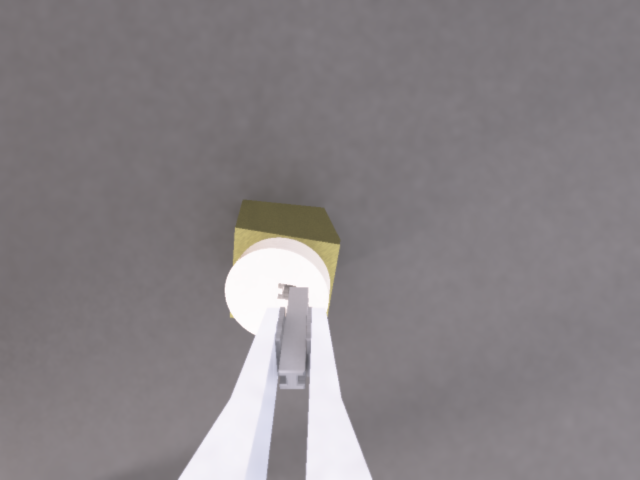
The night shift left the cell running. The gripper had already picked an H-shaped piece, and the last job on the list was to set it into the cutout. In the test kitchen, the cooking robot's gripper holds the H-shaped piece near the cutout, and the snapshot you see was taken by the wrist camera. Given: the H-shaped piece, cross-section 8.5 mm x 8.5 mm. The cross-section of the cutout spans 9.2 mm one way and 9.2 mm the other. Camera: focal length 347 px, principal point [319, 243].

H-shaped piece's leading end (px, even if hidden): [299, 294]
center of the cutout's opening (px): [286, 292]
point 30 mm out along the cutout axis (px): [274, 326]
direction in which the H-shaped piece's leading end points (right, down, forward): [0.00, -0.45, 0.89]
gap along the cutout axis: 18.7 mm
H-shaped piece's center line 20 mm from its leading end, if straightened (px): [292, 318]
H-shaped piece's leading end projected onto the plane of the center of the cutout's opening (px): [304, 275]
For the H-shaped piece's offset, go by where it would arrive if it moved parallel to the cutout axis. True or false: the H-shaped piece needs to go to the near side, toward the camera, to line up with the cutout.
False
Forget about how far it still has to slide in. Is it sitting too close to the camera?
Yes
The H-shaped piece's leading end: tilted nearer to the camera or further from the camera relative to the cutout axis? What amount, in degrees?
4.4° nearer
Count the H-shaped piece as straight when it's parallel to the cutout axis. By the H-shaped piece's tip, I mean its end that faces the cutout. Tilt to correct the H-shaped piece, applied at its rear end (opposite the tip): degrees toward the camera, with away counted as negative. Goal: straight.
4.4°
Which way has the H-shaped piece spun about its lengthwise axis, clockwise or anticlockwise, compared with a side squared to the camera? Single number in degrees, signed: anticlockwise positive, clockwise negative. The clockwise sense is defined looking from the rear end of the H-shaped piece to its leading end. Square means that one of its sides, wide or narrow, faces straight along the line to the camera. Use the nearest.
+5.5
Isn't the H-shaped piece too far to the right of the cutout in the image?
Yes
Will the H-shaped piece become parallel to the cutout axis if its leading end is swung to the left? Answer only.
no
